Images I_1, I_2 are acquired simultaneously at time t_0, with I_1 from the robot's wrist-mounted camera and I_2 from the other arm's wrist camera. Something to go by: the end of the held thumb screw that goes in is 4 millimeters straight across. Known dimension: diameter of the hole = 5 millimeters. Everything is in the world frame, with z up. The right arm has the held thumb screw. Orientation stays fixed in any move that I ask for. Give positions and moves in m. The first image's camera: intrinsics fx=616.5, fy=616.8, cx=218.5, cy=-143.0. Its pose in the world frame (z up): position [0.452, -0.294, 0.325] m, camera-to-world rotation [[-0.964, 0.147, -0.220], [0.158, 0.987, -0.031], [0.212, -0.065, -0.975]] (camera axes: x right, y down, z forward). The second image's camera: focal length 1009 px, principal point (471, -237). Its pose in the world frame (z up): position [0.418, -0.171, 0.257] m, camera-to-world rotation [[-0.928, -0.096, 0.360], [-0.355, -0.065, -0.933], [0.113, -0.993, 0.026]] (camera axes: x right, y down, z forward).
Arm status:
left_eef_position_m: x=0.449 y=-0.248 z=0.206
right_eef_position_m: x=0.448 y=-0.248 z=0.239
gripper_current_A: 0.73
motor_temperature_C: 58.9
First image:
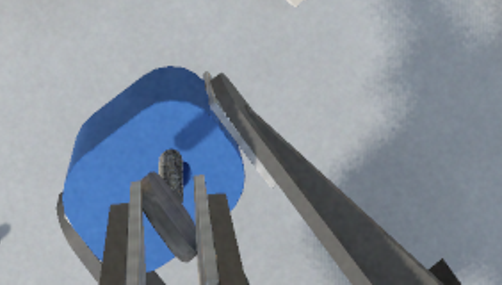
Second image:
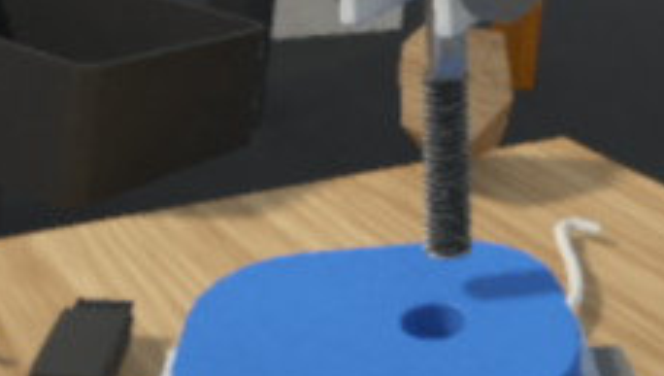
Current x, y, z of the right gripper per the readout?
x=0.448 y=-0.248 z=0.239

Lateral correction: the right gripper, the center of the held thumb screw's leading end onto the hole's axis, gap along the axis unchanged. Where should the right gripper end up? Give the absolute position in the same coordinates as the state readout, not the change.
x=0.447 y=-0.244 z=0.239
